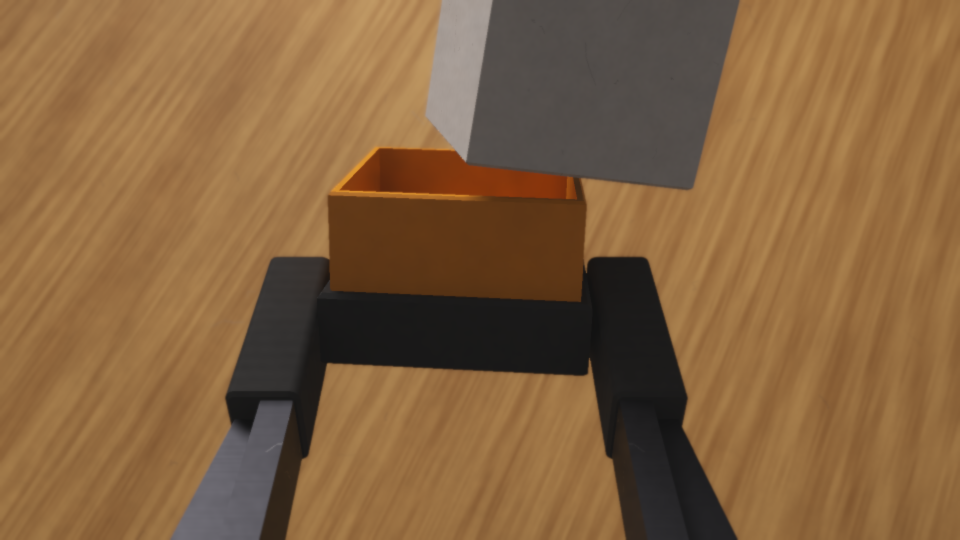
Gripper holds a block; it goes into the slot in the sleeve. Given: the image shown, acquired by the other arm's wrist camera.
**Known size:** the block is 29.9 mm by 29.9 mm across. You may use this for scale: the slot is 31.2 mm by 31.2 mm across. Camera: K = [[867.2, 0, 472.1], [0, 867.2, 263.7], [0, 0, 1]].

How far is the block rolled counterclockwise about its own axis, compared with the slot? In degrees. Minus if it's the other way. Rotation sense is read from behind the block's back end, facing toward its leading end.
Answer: +16

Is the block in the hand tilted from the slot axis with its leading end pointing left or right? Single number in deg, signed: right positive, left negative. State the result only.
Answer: -8

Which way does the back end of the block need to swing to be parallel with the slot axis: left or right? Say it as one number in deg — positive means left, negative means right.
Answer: +8

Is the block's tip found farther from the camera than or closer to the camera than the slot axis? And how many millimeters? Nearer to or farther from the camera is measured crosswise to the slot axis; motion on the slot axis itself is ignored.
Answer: 6.1 mm closer

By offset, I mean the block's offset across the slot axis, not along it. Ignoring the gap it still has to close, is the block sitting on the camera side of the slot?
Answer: Yes

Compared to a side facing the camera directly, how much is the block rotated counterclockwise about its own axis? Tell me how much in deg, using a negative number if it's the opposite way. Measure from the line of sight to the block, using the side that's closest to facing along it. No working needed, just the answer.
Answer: +19
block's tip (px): [547, 152]
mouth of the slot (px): [466, 170]
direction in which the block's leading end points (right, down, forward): [-0.16, 0.94, 0.31]
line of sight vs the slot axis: 78 degrees
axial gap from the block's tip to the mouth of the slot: 4.2 mm
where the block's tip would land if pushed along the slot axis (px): [546, 181]
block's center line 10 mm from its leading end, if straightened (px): [551, 78]
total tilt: 8 degrees
